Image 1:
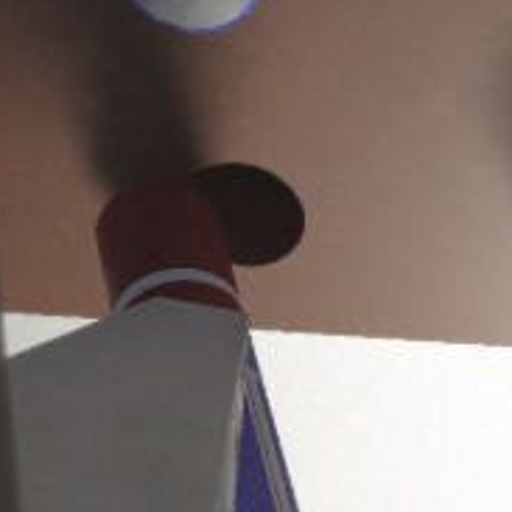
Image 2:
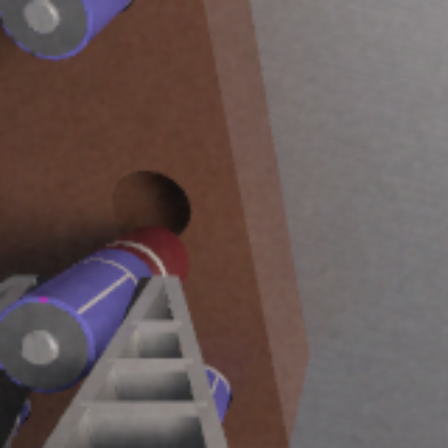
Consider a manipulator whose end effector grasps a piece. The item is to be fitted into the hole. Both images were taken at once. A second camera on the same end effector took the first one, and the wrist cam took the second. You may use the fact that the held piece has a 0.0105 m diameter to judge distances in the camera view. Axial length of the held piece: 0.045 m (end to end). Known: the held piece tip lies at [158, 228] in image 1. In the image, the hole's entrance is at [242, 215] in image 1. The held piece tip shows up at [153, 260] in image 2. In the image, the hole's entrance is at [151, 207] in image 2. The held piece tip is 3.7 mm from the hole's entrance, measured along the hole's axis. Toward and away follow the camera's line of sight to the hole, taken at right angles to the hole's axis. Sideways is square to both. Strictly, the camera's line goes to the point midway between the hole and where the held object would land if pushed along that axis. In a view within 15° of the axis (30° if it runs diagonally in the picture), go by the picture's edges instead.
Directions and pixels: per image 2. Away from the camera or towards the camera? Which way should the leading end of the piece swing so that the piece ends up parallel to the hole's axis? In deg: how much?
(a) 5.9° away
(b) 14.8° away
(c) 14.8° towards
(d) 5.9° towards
c

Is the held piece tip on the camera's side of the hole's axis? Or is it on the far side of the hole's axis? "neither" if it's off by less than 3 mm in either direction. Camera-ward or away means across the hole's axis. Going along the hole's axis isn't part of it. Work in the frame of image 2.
Far side

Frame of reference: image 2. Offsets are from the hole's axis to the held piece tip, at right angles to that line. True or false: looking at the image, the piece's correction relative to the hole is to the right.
False

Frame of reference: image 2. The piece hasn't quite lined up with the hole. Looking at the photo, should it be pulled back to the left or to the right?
It should be pulled back to the left.

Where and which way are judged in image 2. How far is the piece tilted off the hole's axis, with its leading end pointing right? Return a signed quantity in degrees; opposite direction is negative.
8.0

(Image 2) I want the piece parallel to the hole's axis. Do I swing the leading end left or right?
Left
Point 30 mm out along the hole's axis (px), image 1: [190, 422]
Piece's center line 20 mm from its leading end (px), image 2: [111, 292]
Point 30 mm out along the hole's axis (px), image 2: [88, 315]
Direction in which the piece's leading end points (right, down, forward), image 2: [-0.03, -0.27, 0.96]
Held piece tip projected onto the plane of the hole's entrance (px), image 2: [159, 248]
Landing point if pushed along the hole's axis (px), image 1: [165, 206]
